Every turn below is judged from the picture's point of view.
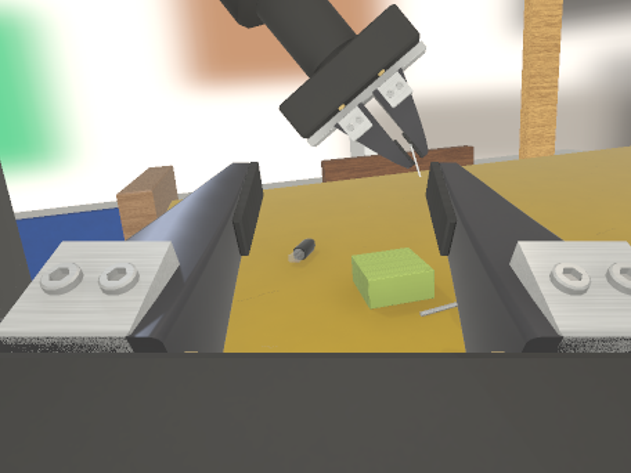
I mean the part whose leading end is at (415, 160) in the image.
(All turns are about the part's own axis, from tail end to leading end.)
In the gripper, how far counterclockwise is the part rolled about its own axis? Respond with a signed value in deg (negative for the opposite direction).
-22
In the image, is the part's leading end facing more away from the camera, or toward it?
Toward
